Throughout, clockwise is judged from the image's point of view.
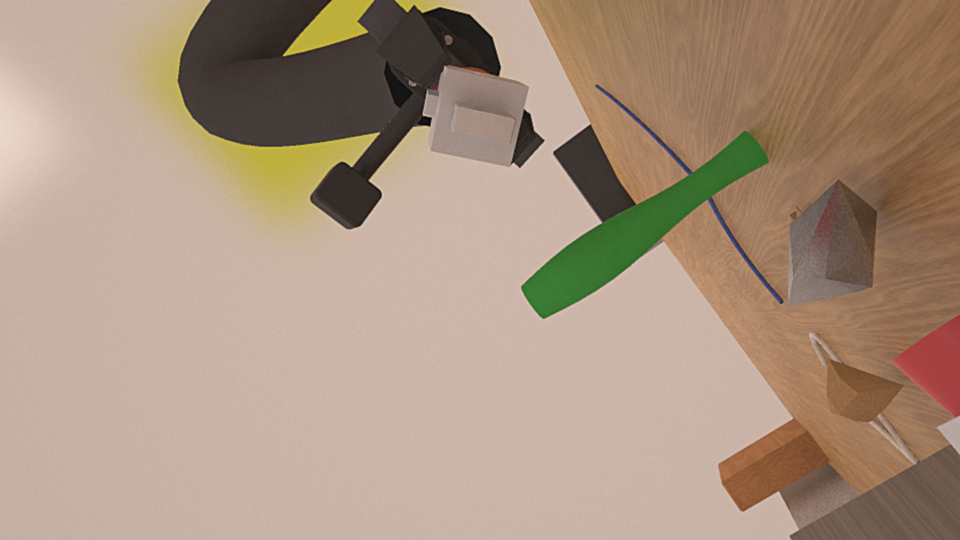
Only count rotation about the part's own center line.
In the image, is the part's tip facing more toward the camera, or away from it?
toward
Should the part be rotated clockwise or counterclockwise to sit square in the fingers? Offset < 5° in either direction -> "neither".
clockwise
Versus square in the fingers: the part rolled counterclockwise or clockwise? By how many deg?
30° counterclockwise
